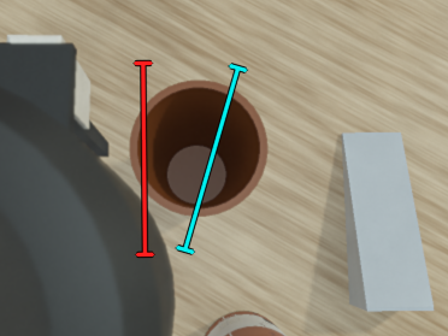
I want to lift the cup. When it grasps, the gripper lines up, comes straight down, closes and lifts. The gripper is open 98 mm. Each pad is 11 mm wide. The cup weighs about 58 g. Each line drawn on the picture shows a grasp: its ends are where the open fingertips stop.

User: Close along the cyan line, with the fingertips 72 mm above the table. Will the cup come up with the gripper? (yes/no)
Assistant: yes
